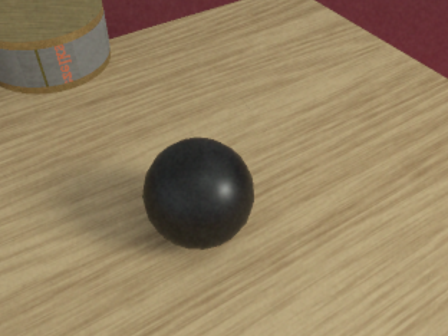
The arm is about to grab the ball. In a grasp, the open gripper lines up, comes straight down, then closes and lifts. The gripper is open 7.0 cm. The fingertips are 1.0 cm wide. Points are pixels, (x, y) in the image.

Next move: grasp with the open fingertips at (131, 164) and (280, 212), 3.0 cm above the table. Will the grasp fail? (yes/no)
no
